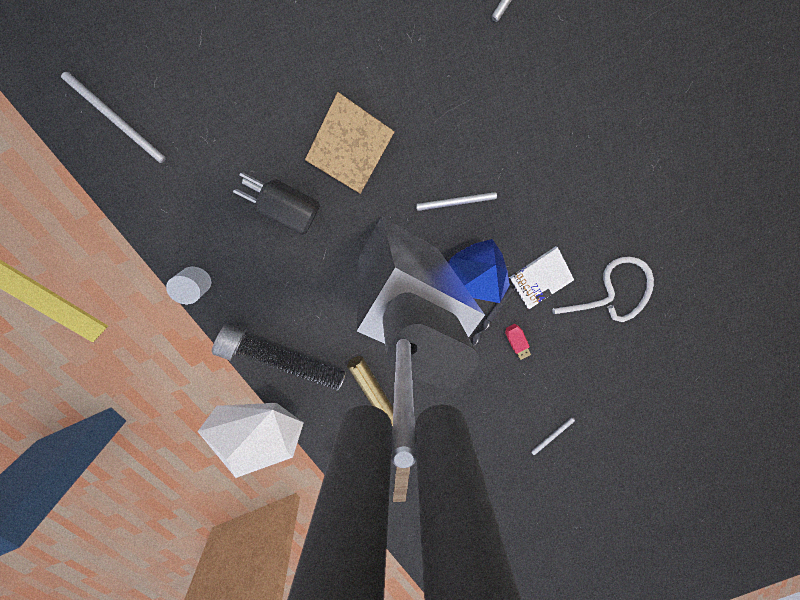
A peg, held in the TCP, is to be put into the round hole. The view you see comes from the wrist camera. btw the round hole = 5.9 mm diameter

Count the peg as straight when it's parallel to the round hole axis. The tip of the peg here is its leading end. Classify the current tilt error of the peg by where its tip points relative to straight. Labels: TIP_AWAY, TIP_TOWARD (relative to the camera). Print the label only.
TIP_AWAY

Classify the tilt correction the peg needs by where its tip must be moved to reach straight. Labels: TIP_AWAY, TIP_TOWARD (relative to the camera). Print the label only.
TIP_TOWARD

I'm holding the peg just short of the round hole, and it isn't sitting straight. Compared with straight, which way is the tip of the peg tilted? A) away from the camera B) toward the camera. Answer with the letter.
A

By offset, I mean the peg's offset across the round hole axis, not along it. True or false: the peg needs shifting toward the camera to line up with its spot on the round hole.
False

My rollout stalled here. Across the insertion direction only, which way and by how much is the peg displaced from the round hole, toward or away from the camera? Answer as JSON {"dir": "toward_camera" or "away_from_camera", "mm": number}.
{"dir": "toward_camera", "mm": 5.4}

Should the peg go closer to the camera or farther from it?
Farther

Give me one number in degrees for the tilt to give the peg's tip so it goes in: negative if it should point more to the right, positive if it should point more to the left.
+4°

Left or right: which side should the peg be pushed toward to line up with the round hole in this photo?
right
